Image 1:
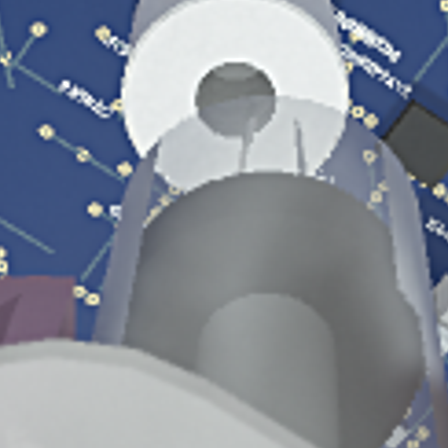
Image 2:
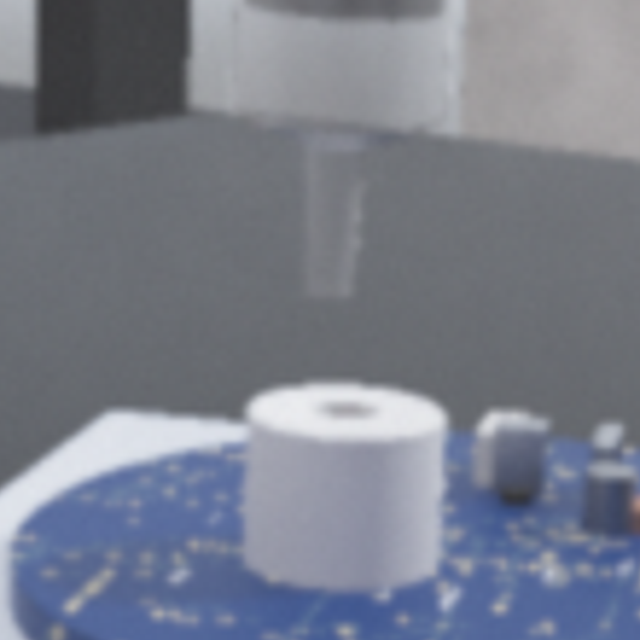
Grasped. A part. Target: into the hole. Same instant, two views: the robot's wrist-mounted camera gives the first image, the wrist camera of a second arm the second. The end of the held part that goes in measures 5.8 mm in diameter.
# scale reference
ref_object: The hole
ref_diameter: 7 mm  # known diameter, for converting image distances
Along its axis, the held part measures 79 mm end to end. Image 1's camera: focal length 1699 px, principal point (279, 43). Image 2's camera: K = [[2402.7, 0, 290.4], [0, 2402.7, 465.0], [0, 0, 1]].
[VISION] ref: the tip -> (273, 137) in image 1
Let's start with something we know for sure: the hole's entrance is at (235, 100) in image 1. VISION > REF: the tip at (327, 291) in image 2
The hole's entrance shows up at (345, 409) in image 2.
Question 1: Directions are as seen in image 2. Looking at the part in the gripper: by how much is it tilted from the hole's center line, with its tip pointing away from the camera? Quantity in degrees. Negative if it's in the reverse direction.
+2
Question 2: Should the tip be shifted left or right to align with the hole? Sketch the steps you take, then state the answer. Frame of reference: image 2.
Tip at (327, 291), hole at (345, 409)
Gap along the axis ≈ 11.3 mm
Pushed straight in, it lands at (323, 403)
Its miss has a component of 22.3 px left
Scale that way ≈ 10.13 px/mm
Offset = 22.3 / 10.13 = 2.2 mm
So: Right
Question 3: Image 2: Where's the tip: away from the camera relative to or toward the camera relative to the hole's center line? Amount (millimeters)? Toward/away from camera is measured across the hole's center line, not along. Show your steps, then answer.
Image 2: tip at (327, 291), hole at (345, 409)
Image 1: tip at (273, 137), hole at (235, 100)
Let g be the gap along the axis, d the offset away from image 2's camera, and s the offset to the right in image 2
s ≈ -2.2 mm
In image 2 it looks 11.5 mm out along the axis: 0.97 g + 0.25 d = 11.5
In image 1 it looks 2.9 mm across the axis (right is positive): 0.92 d - 0.38 s = 2.9
Solving: g = 11.3 mm, d = 2.2 mm
So: 2.2 mm away
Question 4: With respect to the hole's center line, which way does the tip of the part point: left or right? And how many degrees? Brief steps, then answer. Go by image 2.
Tip at (327, 291)
20 mm back along its center line: (339, 87)
If it were straight, that would be at (335, 86)
The difference has a component of 4.8 px right
At about 10.47 px/mm, that's 4.8 / 10.47 = 0.5 mm
Its rear end leans asin(0.5 / 20) = 1° that way, so its tip points left
So: 1° left
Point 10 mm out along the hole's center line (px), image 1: (236, 145)
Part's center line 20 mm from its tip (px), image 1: (269, 253)
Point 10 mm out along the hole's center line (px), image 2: (349, 310)
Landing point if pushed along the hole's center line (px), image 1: (269, 87)
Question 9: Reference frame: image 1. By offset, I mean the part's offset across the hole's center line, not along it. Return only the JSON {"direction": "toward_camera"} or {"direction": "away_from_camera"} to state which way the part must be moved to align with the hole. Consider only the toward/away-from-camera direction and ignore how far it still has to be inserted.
{"direction": "away_from_camera"}
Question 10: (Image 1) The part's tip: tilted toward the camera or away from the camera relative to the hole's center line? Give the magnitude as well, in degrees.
0°
